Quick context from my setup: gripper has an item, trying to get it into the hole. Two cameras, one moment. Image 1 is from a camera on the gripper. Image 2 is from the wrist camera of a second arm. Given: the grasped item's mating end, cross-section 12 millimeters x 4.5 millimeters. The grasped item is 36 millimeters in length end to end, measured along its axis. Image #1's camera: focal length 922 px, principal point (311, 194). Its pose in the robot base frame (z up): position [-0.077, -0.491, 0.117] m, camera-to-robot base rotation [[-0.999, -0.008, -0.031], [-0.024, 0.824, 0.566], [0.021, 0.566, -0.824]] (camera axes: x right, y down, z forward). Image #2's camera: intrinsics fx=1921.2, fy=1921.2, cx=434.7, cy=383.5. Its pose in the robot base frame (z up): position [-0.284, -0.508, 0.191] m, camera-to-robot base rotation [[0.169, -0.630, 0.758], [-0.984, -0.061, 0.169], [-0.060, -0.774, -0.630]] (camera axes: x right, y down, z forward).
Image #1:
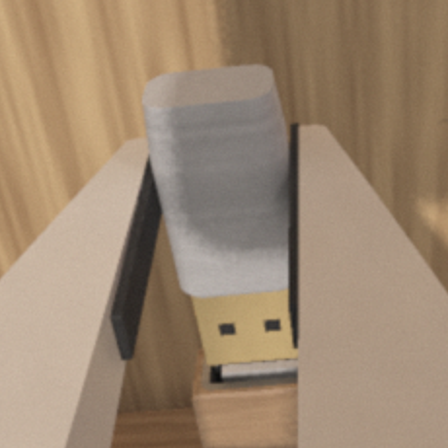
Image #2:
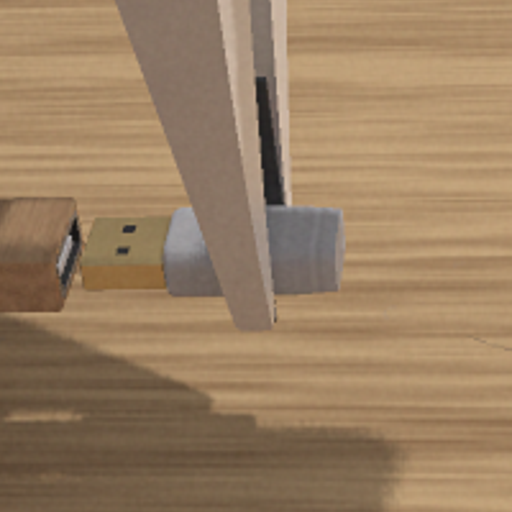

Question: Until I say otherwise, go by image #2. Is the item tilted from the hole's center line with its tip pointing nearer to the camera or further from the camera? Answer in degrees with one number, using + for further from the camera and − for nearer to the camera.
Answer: -1
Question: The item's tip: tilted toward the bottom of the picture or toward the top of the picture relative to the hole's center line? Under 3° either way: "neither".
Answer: neither
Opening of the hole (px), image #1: (259, 366)
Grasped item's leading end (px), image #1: (257, 349)
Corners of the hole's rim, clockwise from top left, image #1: (211, 356), (308, 349), (309, 376), (208, 384)
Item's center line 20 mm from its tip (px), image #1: (232, 215)
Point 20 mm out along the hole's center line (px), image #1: (237, 237)
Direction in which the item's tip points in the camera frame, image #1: [0.10, 0.82, 0.56]
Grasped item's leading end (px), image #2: (88, 253)
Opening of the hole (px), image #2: (69, 253)
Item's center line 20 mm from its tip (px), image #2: (228, 251)
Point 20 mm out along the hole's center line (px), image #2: (207, 251)
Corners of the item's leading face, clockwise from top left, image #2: (94, 216), (99, 242), (83, 291), (78, 265)
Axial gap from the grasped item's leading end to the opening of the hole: 2.9 mm
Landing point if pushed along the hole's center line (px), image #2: (69, 253)
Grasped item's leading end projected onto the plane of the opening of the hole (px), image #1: (260, 366)
